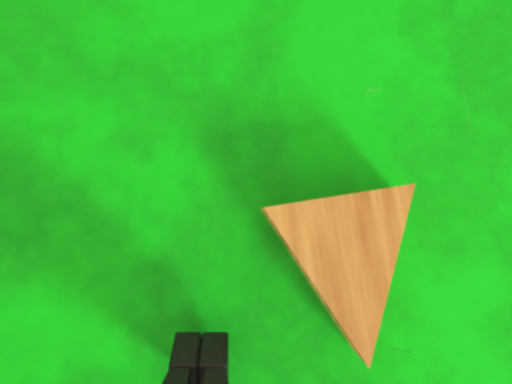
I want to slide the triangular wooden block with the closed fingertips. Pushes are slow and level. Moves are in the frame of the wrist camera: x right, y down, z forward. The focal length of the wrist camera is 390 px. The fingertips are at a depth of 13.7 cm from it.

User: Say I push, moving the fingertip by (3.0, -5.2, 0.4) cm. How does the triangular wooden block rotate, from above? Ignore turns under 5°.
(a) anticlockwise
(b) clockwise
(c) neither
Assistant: b

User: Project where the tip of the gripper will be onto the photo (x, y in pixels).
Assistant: (287, 205)

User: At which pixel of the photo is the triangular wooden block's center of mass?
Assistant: (341, 249)

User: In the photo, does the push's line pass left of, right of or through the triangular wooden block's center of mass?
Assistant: Left of it

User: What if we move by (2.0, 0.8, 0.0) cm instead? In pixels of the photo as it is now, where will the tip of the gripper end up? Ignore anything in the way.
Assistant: (260, 375)

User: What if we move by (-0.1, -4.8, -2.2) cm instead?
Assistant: (189, 223)
